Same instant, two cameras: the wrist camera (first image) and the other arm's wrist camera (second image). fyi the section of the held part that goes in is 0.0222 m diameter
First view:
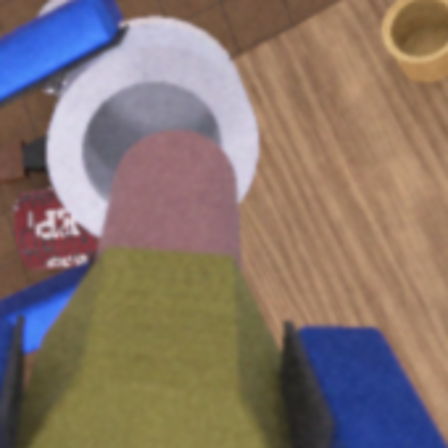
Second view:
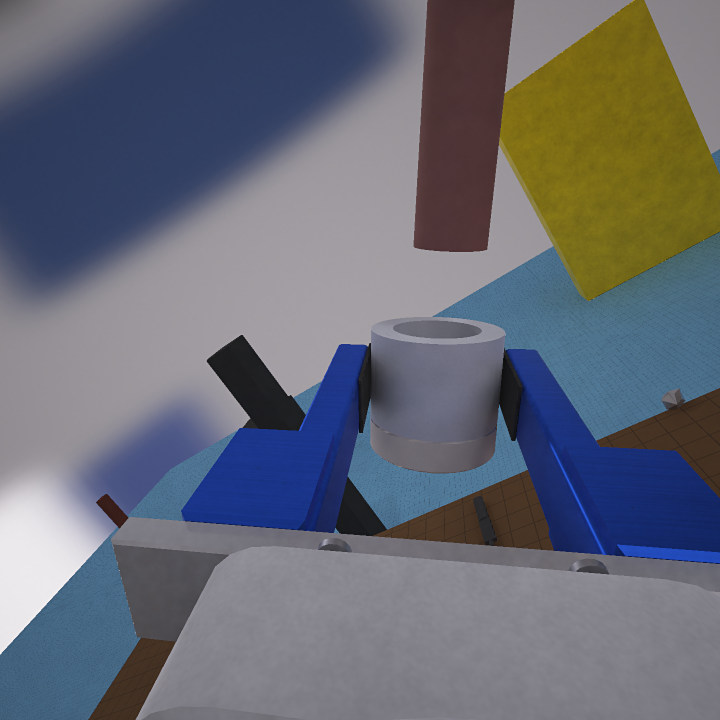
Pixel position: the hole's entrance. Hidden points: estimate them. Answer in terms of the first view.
x=151, y=150
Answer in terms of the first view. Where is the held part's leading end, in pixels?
x=174, y=189
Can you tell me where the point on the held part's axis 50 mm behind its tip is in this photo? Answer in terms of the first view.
x=164, y=298
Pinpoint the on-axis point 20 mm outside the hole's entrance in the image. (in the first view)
x=152, y=176
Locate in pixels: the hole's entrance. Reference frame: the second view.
x=436, y=328
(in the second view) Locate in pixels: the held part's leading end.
x=449, y=247
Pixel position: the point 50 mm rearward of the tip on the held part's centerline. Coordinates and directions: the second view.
x=465, y=57
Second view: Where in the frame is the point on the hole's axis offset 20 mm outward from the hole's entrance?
x=439, y=264
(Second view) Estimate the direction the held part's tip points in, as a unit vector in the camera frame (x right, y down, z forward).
[-0.01, 0.94, 0.35]
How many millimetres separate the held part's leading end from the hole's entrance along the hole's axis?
24.8 mm
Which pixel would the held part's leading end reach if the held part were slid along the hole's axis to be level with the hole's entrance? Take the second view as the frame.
x=445, y=327
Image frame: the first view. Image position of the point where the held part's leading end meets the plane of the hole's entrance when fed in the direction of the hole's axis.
x=171, y=156
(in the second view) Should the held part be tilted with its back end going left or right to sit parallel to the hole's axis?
Left
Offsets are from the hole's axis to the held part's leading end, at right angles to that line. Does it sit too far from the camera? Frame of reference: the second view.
Yes.
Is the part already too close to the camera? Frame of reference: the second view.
No
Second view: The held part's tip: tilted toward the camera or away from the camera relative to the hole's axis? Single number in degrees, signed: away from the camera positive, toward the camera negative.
4
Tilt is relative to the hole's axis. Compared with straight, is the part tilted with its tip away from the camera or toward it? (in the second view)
It's tilted with its tip away from the camera.
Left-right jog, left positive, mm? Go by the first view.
4.0 mm
